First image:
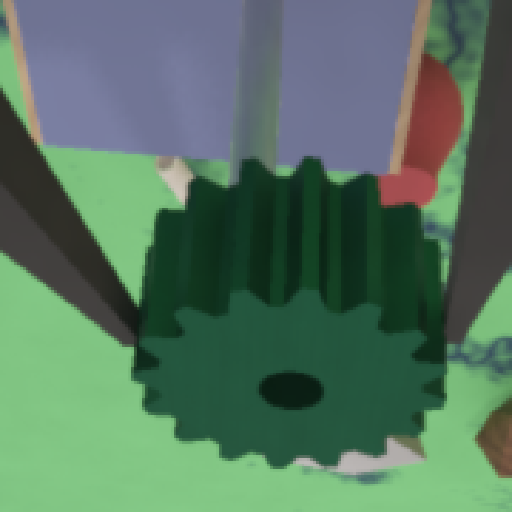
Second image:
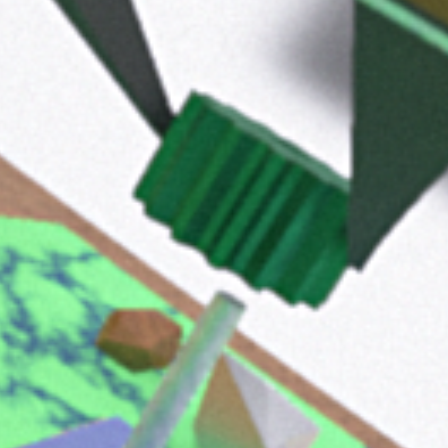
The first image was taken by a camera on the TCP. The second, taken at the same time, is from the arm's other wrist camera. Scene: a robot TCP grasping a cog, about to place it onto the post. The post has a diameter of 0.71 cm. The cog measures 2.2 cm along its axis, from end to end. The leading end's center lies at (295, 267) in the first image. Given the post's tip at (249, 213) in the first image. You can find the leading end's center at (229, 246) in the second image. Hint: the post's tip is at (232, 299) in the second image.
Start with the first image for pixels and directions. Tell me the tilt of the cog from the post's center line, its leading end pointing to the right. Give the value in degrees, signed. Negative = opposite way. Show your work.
Leading end at (295, 267)
20 mm back along its center line: (291, 378)
If it were straight, that would be at (291, 379)
The difference has a component of 0.1 px to the left
At about 7.22 px/mm, that's 0.1 / 7.22 = 0.0 mm
Its rear end leans asin(0.0 / 20) = 0° that way
=> 0

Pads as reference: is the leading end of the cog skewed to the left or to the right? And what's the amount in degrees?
0°

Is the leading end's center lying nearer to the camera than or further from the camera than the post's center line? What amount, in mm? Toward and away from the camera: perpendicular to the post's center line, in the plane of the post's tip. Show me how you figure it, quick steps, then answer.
The first image: leading end at (295, 267), post at (249, 213)
The second image: leading end at (229, 246), post at (232, 299)
Let g be the gap along the axis, d the offset away from the first image's camera, and s the offset to the right in the first image
s ≈ 7.2 mm
In the first image it looks 7.1 mm out along the axis: 0.73 g + 0.68 d - 0.02 s = 7.1
In the second image it looks 8.2 mm out along the axis: 0.97 g + 0.25 d + 0.08 s = 8.2
Solving: g = 7.1 mm, d = 3.1 mm
=> Further, 3.1 mm
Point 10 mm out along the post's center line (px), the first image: (246, 265)
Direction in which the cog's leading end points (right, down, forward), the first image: [-0.01, -0.88, 0.48]
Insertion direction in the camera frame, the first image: [-0.01, -0.88, 0.47]
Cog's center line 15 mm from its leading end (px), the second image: (269, 179)
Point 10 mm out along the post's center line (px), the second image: (259, 254)
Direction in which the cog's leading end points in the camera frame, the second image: [-0.54, 0.81, 0.23]
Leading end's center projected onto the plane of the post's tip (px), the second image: (210, 277)
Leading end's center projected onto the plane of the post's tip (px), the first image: (297, 231)

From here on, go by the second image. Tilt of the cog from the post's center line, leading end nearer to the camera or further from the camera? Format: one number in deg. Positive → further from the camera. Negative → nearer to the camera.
0
